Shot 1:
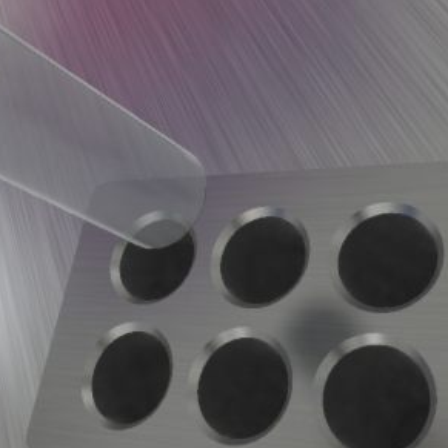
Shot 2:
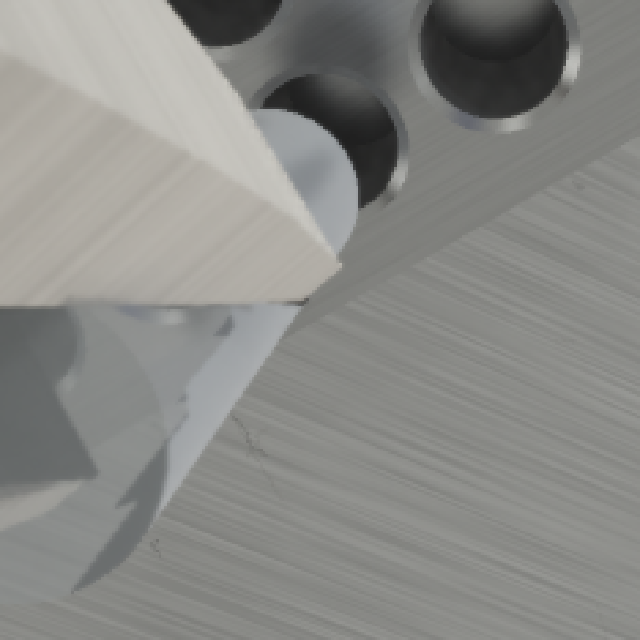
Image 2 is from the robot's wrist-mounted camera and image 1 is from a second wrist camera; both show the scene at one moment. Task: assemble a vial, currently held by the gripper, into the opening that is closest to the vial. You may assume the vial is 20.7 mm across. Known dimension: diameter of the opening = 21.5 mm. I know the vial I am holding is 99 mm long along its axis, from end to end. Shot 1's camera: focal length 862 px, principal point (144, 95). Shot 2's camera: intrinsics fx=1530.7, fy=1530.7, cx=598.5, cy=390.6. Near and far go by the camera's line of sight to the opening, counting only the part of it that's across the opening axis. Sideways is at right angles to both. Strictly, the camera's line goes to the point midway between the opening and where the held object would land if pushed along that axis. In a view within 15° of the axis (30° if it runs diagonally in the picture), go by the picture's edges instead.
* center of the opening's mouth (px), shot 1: (258, 256)
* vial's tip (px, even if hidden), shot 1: (164, 198)
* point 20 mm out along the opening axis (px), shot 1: (218, 219)
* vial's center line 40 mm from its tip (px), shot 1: (27, 120)
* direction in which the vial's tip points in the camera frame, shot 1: [0.57, 0.41, 0.71]
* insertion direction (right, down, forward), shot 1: [0.52, 0.52, 0.68]
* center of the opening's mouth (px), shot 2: (323, 148)
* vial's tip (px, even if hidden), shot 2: (274, 194)
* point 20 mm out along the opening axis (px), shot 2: (308, 185)
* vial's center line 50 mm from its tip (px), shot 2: (180, 277)
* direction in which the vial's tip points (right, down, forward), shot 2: [-0.03, -0.27, 0.96]
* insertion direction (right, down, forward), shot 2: [-0.06, -0.39, 0.92]
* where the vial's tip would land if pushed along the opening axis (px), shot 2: (310, 118)
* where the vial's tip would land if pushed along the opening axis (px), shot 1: (252, 275)
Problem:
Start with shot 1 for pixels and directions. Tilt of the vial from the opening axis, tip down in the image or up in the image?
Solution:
up
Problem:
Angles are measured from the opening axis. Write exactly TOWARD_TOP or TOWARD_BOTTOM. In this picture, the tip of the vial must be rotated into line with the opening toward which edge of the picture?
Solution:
TOWARD_BOTTOM
